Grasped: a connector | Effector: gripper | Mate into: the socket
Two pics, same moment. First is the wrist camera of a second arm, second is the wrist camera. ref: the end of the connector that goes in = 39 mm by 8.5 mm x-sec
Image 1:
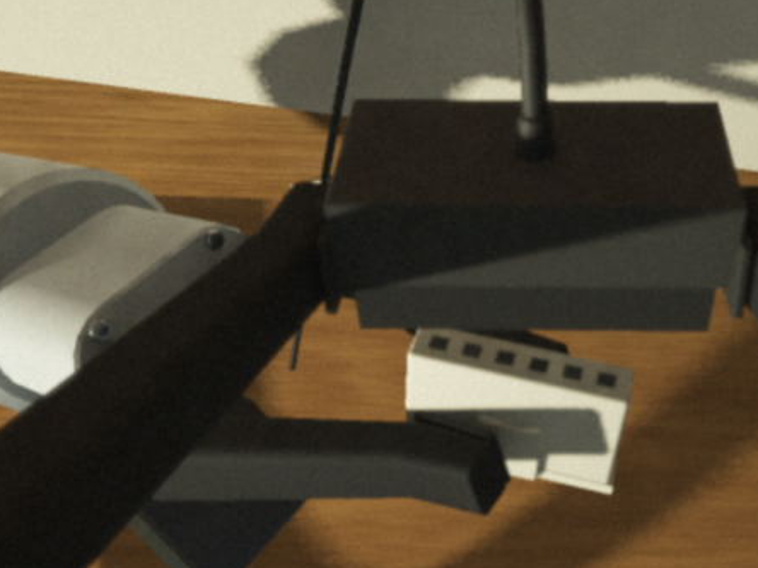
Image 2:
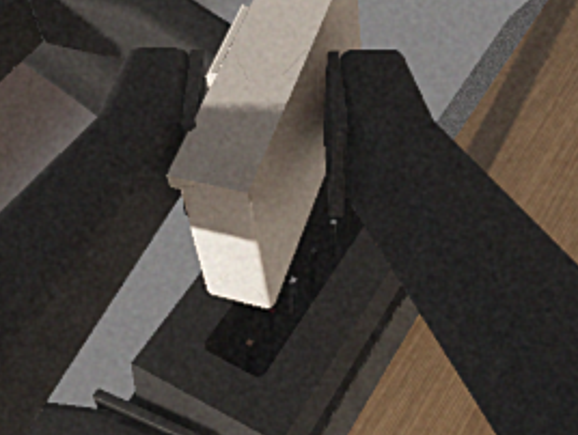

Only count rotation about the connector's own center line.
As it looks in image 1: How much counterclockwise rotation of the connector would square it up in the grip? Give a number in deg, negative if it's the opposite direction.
-19.0

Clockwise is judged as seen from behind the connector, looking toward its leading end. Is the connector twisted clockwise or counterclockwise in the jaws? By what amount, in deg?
19.0 degrees clockwise

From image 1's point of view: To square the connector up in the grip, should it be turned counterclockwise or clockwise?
clockwise

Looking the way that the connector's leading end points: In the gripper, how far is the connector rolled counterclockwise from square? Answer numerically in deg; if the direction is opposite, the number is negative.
-19.0

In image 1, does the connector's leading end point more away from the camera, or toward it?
toward

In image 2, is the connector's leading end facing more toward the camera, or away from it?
away
